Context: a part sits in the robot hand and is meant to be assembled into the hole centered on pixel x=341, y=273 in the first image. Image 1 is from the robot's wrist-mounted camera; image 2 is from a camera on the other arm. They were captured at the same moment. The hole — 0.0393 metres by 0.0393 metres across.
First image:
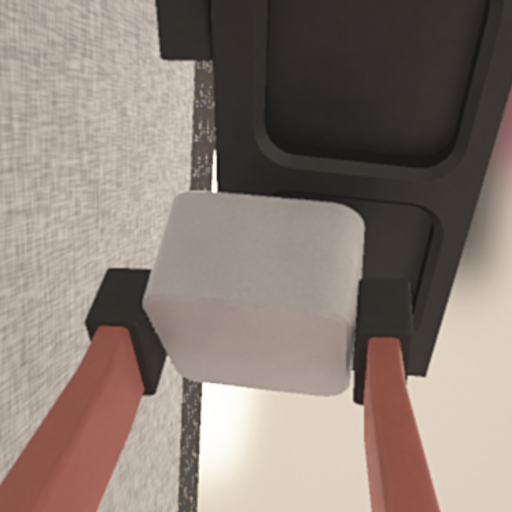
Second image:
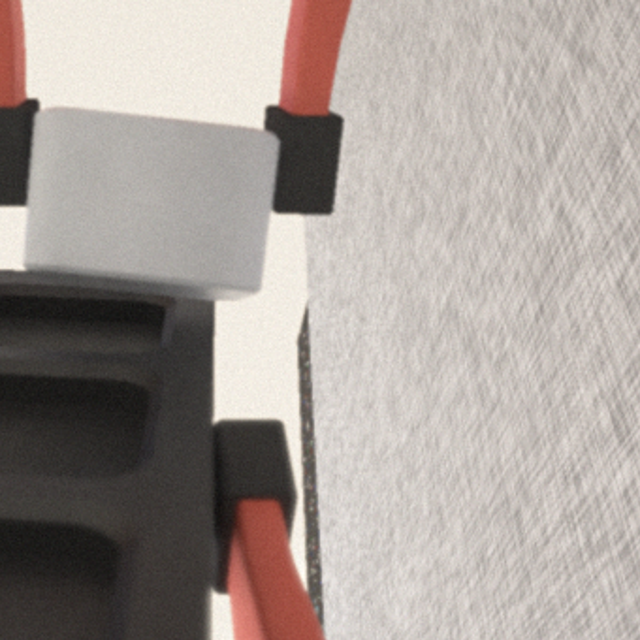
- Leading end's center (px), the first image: (273, 251)
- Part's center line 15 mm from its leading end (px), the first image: (261, 311)
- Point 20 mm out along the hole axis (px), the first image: (338, 333)
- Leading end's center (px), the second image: (139, 287)
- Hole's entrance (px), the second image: (60, 314)
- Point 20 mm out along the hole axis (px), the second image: (60, 207)
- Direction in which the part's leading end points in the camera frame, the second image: [-0.10, 0.99, 0.12]
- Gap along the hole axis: 9 mm
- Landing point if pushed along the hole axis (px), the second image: (138, 336)
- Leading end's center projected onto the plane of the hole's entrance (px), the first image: (277, 226)
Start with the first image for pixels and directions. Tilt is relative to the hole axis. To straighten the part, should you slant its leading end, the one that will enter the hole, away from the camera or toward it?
away
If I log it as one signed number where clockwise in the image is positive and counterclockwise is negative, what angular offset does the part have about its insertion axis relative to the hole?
-4.6°
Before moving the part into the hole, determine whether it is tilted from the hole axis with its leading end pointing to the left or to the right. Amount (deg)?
2.9 degrees right
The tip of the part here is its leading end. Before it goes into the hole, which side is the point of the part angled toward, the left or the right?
It's angled toward the right.
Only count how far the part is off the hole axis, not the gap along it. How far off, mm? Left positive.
16 mm
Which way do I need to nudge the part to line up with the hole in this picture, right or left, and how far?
Right, 16 mm
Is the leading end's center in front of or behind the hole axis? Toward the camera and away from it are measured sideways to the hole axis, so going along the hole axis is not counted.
In front
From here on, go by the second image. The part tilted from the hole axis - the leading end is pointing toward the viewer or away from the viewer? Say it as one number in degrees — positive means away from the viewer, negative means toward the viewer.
-17.5
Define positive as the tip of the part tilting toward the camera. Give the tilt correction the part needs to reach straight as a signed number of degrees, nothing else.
-17.5
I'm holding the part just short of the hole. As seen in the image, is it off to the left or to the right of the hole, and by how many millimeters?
To the right, 14 mm
